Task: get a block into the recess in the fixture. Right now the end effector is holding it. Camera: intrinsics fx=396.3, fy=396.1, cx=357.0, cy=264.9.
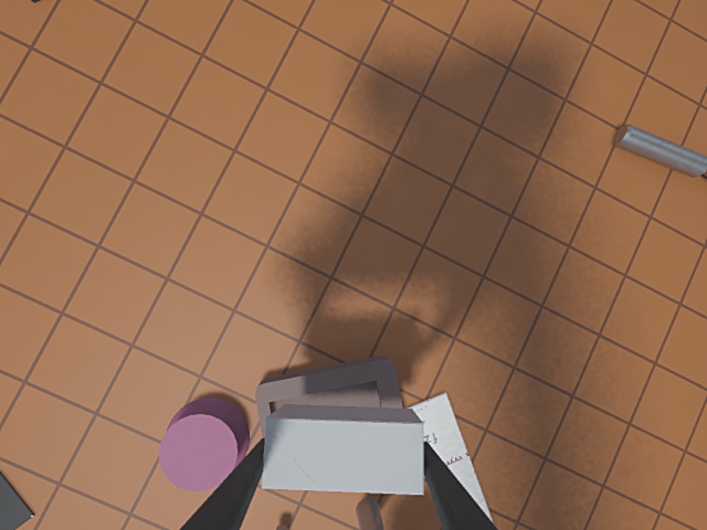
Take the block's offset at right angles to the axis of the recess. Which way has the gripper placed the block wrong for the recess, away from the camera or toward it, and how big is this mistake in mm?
Toward the camera, 1.6 mm.
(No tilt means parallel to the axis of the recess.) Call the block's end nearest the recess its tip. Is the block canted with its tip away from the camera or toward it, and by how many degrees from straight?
Tip away from the camera, 10.6°
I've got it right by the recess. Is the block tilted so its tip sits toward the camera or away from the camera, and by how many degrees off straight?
Tip away from the camera, 10.6°
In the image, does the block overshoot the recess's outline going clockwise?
Yes.
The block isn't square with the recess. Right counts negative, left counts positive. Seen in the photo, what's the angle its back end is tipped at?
5.2°
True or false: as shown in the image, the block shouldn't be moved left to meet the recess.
False
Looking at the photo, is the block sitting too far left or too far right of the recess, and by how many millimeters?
Too far right, 7.5 mm
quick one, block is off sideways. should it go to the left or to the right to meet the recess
to the left
